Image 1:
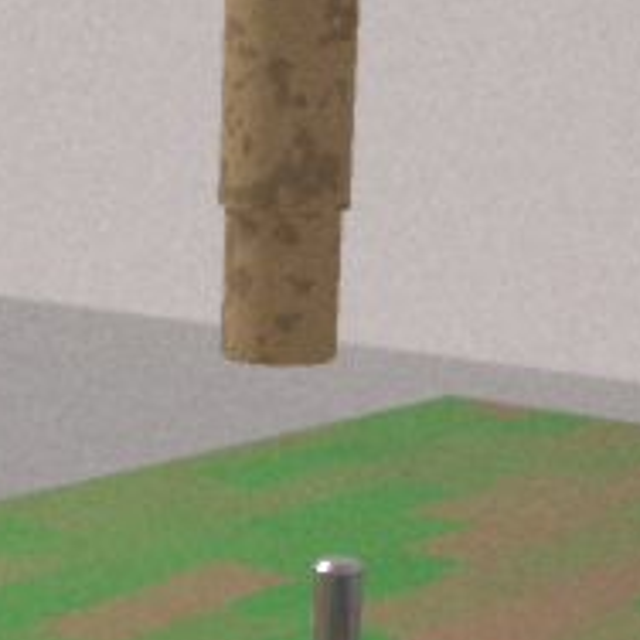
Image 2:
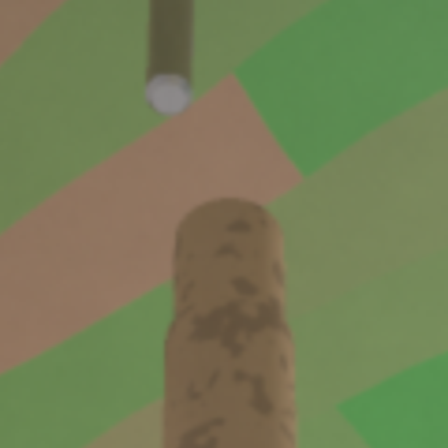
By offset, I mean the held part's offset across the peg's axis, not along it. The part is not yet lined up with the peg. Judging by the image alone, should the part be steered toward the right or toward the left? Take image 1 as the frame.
Toward the right
